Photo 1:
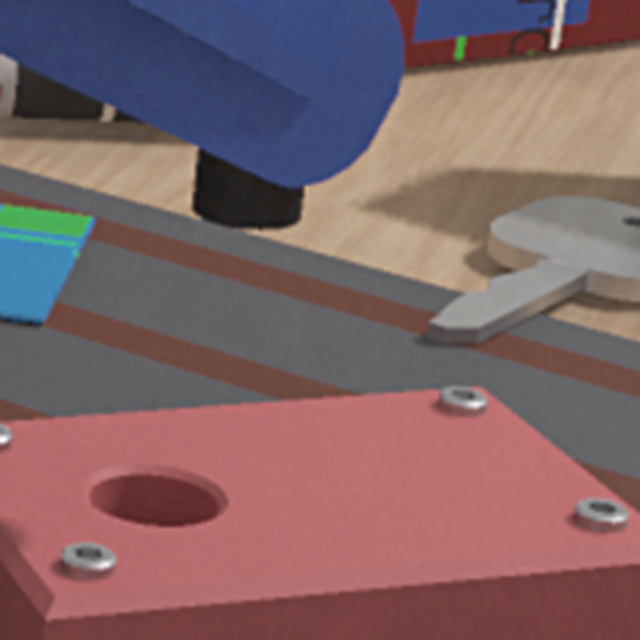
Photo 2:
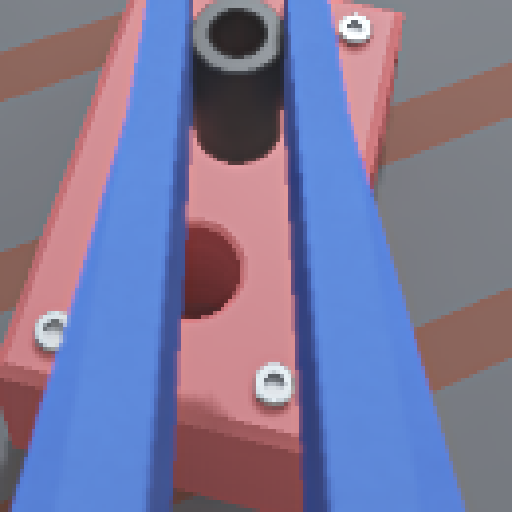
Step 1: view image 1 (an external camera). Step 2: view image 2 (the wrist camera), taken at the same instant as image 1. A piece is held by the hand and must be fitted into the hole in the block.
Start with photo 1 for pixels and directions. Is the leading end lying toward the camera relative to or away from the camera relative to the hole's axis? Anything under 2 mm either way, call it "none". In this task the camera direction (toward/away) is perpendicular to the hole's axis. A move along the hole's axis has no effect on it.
toward
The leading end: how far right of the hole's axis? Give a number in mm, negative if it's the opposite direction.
5
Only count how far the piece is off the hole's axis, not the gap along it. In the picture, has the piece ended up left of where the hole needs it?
No
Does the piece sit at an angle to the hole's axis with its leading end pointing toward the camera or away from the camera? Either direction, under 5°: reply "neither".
neither
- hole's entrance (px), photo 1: (154, 494)
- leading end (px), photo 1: (246, 211)
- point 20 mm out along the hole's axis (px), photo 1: (178, 274)
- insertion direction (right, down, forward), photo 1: [-0.05, 0.92, 0.39]
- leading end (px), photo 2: (237, 125)
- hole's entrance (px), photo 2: (191, 269)
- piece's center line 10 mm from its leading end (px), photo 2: (237, 69)
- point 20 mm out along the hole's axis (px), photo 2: (187, 178)
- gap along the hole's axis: 27 mm
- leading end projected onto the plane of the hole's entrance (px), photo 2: (237, 252)
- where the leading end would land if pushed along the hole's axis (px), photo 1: (211, 514)
